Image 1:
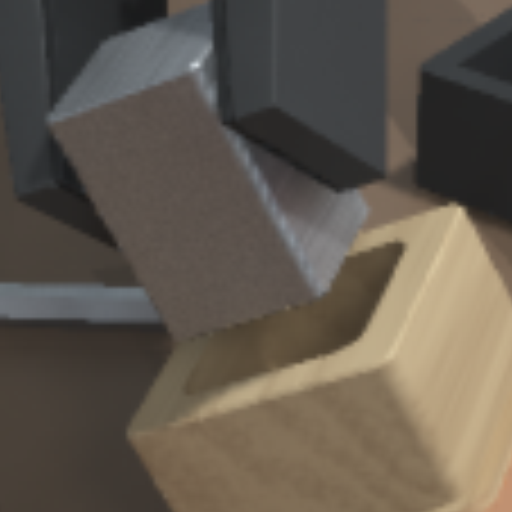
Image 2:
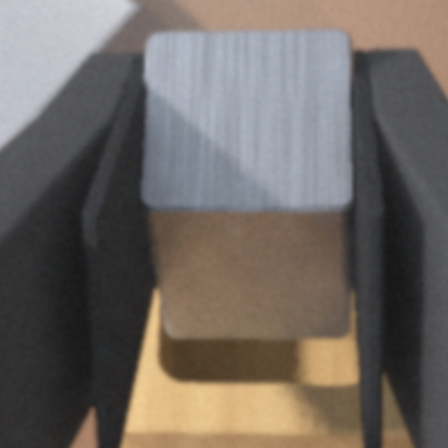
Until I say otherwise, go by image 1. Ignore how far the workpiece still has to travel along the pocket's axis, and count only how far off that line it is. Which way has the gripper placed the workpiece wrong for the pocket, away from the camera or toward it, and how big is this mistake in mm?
Toward the camera, 0.8 mm.
